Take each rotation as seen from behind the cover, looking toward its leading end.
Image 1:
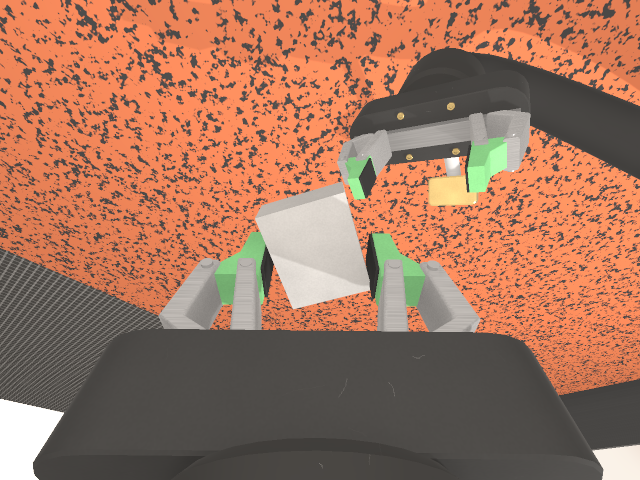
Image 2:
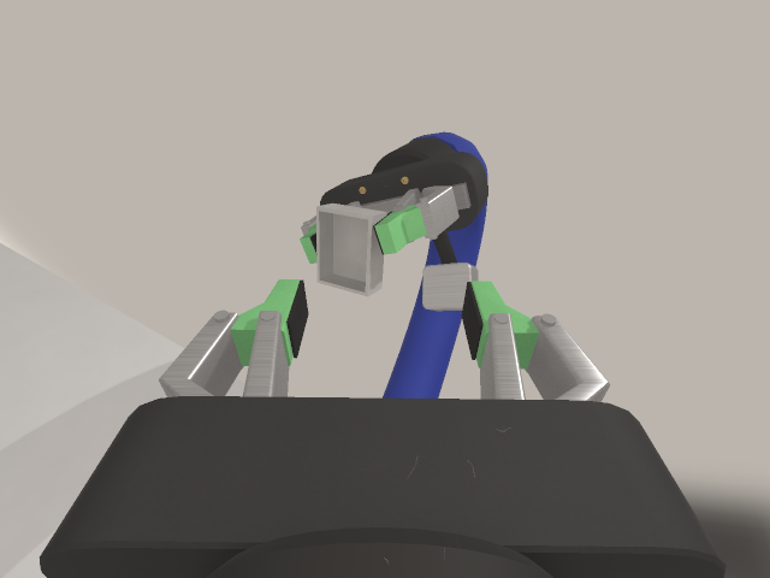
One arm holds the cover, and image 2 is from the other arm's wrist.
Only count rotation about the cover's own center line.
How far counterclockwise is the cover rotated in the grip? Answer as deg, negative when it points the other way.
+18
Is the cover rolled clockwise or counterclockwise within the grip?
Counterclockwise
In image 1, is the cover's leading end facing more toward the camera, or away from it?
Away
